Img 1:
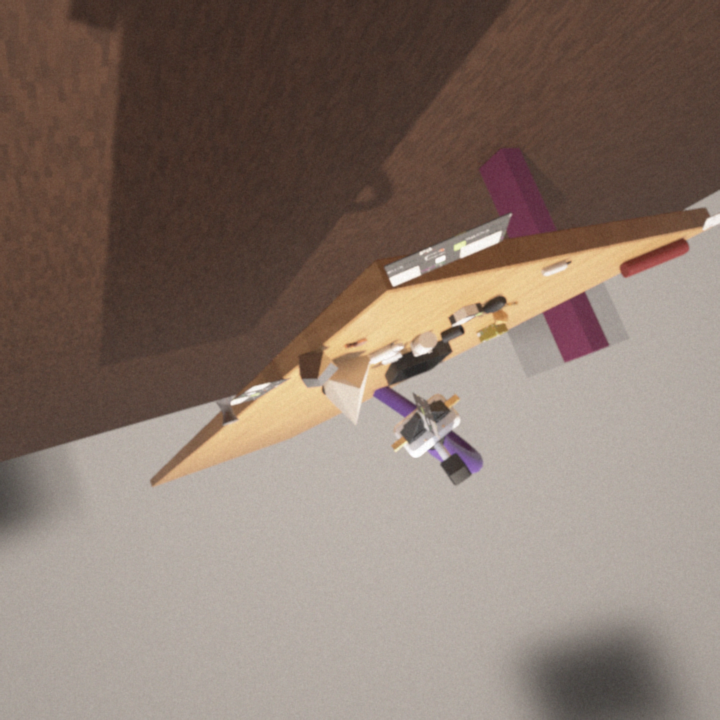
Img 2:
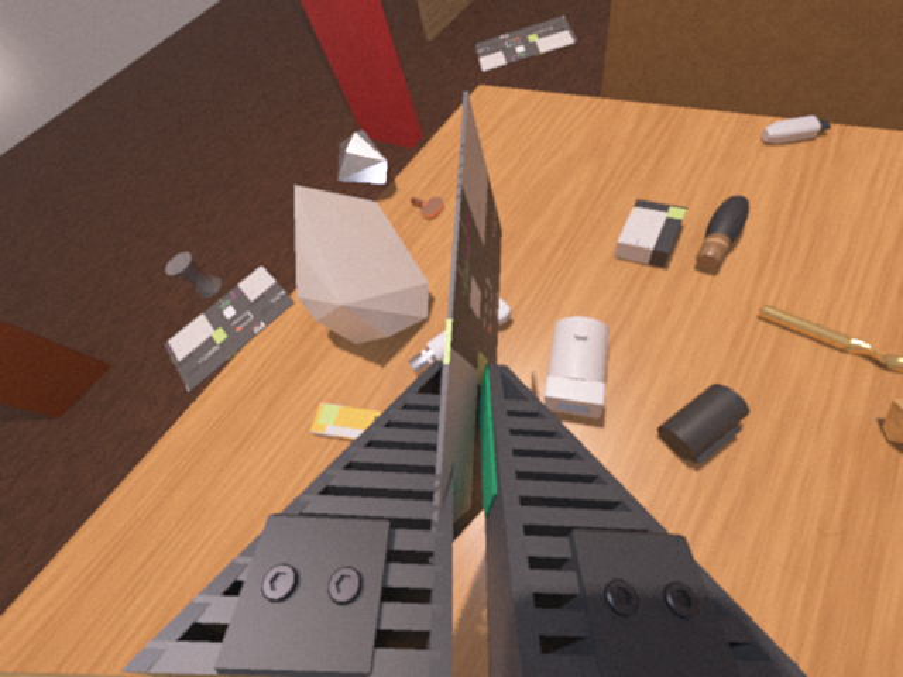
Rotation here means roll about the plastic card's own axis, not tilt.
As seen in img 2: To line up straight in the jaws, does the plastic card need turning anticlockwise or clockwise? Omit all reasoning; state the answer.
clockwise
